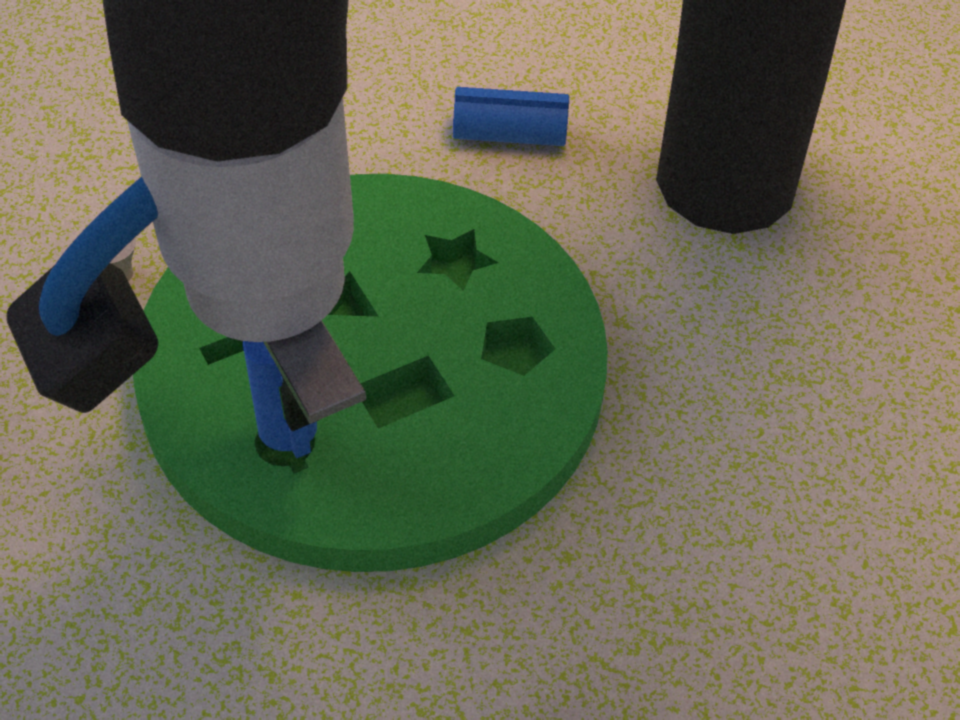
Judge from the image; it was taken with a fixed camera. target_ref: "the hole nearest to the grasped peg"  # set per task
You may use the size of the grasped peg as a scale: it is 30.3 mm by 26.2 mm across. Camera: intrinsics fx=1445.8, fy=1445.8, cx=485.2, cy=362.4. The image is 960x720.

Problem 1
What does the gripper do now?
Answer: Shift the grasped peg 2.0 mm left and 0.7 mm closer to the camera. Then guide it straight in.
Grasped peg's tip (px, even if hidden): (287, 427)
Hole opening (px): (285, 441)
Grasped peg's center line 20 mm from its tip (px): (283, 401)
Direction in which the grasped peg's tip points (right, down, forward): [-0.02, 0.62, 0.79]
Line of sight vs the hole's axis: 34.3°
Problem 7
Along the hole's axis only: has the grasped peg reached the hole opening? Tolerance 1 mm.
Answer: No
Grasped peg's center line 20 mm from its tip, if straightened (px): (284, 401)
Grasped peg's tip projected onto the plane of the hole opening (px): (289, 439)
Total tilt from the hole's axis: 1.2°
